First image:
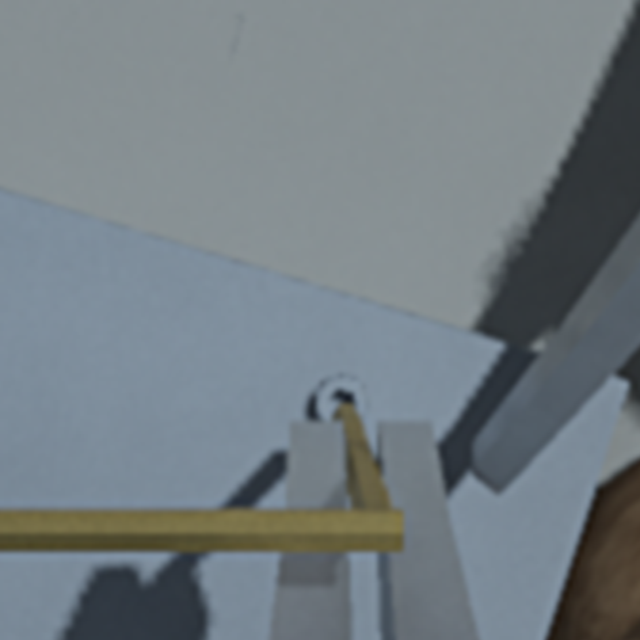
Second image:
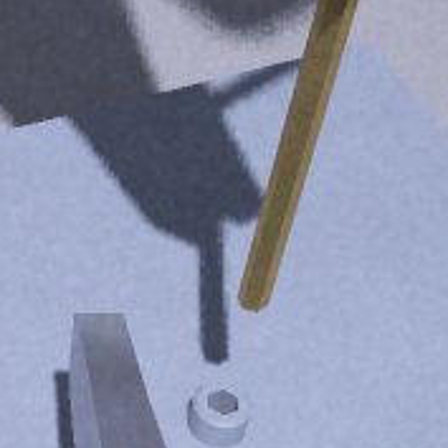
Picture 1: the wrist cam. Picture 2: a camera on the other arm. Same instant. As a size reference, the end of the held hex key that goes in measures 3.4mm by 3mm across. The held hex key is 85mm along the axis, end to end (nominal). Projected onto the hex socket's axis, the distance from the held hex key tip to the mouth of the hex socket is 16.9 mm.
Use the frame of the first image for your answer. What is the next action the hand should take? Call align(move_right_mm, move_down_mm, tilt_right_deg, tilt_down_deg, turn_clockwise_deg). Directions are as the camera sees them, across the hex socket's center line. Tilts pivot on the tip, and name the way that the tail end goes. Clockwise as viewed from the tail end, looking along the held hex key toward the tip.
align(0.0, 0.1, 0, 0, 17)
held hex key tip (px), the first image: (345, 416)
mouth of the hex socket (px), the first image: (342, 403)
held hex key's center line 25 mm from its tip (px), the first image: (352, 439)
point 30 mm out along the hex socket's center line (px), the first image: (349, 428)
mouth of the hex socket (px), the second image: (223, 402)
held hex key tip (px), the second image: (252, 302)
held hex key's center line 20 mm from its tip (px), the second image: (292, 161)
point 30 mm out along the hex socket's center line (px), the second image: (276, 212)
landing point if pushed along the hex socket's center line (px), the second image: (223, 402)
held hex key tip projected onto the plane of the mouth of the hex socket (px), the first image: (342, 403)
